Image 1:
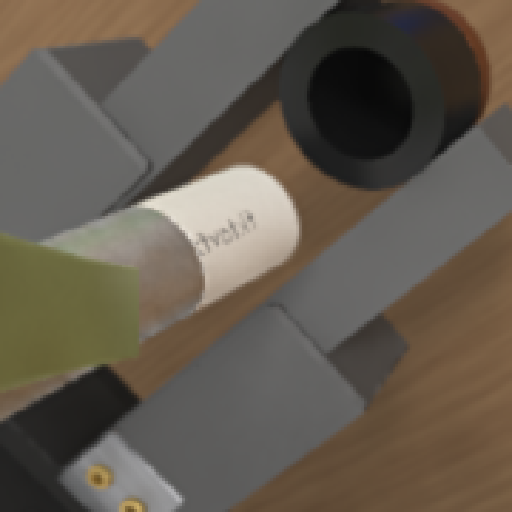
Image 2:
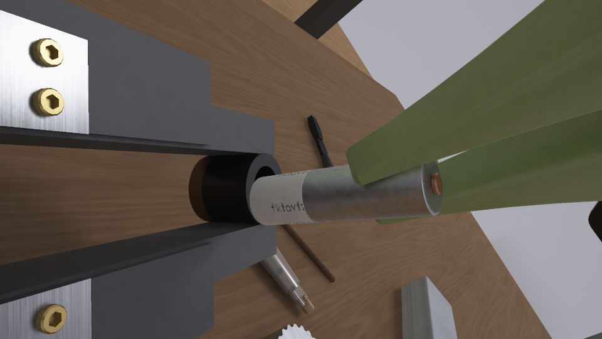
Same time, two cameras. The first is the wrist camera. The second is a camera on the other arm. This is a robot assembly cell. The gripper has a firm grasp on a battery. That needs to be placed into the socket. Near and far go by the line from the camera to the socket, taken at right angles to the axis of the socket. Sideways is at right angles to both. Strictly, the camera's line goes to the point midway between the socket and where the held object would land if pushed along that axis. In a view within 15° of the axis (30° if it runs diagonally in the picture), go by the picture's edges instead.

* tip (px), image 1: x=256, y=215
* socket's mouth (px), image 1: x=360, y=104
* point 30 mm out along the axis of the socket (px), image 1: x=249, y=161
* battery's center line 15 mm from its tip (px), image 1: x=177, y=253
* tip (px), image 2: x=264, y=200
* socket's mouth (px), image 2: x=266, y=188
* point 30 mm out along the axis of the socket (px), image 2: x=347, y=188
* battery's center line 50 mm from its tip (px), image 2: x=433, y=184
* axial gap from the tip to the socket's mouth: 10.6 mm
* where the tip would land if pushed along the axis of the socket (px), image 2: x=235, y=200
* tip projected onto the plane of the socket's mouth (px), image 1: x=292, y=193
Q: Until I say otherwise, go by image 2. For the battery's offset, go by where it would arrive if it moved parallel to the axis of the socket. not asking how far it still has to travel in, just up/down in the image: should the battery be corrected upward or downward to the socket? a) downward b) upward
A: b
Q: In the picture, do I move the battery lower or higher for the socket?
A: Move it higher in the picture.
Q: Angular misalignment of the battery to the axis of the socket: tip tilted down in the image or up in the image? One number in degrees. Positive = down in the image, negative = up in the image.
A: 5
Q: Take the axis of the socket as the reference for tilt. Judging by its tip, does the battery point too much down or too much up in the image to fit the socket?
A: down
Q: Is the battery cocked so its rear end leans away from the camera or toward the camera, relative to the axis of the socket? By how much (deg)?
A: toward, 8°
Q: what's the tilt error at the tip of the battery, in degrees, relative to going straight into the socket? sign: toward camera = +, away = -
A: -8°
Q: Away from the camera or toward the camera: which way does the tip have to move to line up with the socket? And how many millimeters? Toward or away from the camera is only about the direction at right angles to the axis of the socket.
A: away, 17.7 mm
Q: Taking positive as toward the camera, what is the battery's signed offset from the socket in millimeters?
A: +17.7 mm
